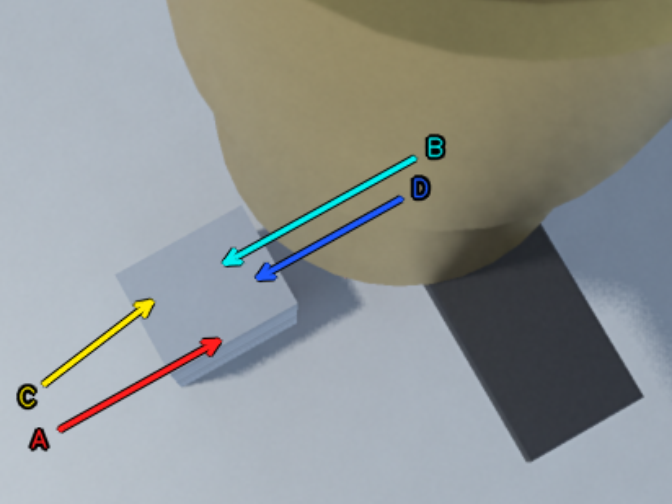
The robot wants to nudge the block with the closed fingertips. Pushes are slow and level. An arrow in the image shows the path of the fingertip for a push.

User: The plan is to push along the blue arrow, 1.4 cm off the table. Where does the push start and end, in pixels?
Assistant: From (400, 199) to (259, 277)

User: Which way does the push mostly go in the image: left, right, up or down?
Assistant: left

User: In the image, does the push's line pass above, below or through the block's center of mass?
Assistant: Through it

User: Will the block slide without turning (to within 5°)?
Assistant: Yes
